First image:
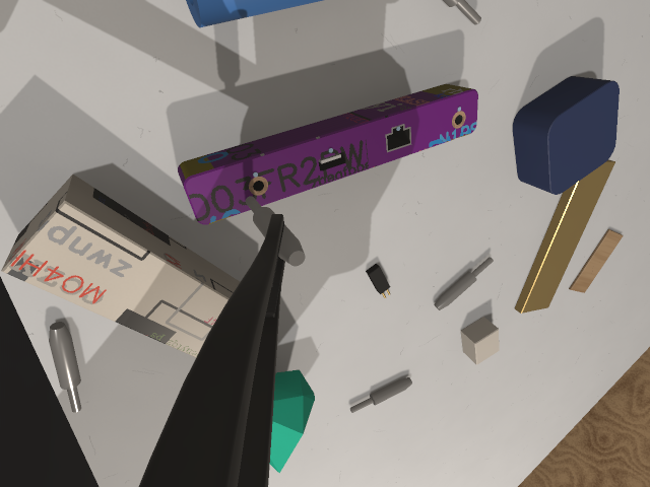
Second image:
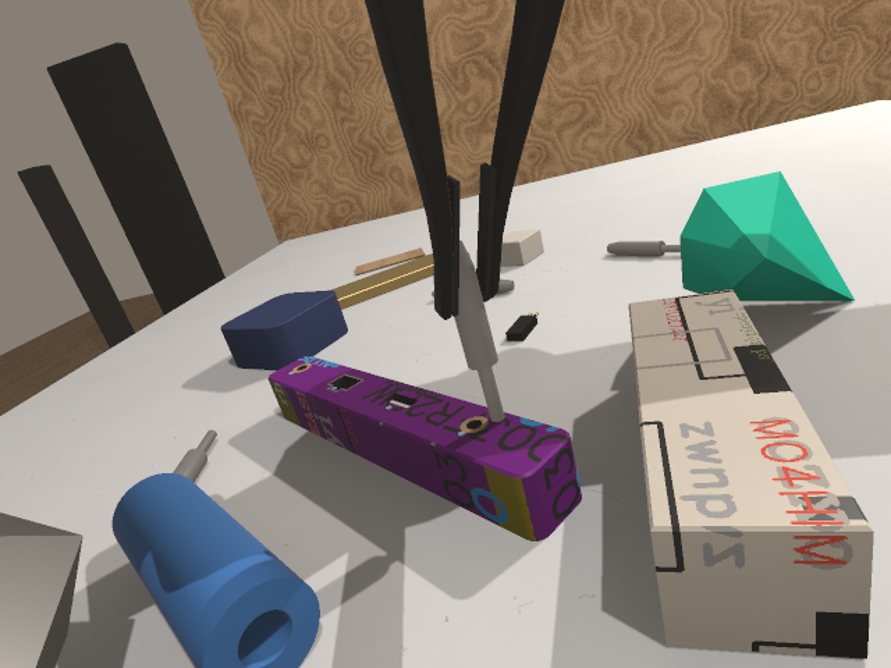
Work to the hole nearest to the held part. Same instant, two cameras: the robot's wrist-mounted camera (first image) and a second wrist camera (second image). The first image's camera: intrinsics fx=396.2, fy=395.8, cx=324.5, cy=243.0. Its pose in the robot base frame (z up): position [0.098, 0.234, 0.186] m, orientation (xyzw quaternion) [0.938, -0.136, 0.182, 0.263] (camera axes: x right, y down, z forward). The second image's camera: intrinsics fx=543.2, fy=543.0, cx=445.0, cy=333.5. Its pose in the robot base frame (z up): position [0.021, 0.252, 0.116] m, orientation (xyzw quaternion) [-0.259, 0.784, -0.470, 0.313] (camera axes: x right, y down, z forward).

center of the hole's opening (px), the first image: [258, 185]
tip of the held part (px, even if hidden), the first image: [249, 200]
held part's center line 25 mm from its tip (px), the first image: [269, 224]
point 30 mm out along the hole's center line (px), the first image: [282, 214]
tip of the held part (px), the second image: [498, 419]
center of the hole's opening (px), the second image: [474, 424]
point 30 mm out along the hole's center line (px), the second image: [448, 328]
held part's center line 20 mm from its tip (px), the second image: [481, 356]
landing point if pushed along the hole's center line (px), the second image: [498, 420]
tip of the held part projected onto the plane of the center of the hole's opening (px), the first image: [249, 200]

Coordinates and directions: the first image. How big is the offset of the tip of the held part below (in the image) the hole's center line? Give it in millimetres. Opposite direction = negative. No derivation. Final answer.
5.5

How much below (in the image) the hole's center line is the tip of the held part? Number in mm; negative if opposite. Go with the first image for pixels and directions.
5.5

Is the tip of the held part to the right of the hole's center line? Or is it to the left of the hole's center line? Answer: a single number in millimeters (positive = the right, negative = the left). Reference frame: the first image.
-4.2

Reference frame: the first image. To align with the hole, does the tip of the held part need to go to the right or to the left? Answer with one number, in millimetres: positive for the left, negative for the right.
-4.2

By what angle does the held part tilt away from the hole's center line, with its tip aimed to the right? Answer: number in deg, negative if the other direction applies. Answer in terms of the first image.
-1.4

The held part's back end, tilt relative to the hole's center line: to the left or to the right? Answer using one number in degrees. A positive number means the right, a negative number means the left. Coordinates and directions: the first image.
1.4

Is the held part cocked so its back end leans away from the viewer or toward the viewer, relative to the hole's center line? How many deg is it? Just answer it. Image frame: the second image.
away, 1.2 degrees

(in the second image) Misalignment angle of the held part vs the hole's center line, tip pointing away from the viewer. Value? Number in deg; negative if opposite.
-1.2
